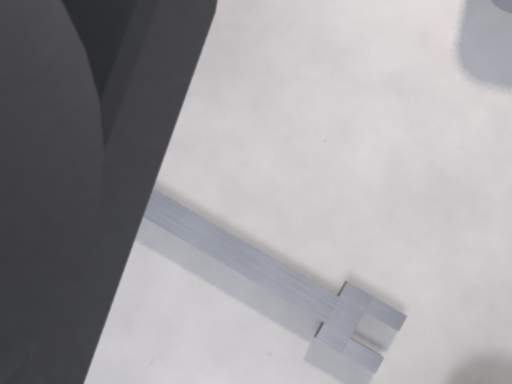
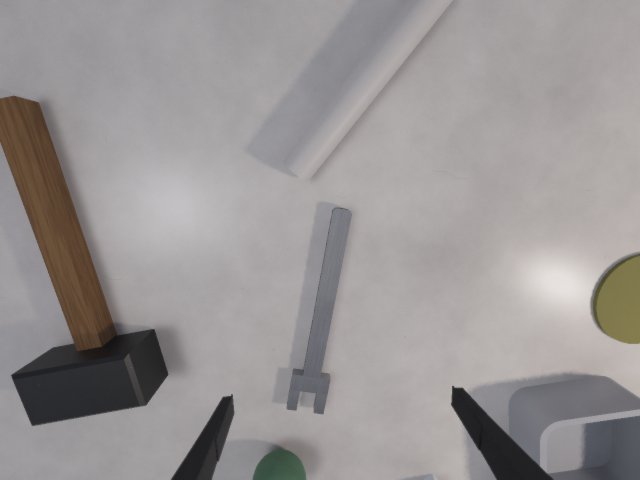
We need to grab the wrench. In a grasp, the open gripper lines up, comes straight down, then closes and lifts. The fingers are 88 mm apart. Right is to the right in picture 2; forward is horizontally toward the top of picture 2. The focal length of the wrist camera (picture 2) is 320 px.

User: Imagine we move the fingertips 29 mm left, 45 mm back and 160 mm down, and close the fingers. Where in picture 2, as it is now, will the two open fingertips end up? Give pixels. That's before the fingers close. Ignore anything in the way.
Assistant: (246, 325) and (342, 322)

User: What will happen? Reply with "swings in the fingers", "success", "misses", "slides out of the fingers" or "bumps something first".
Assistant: success
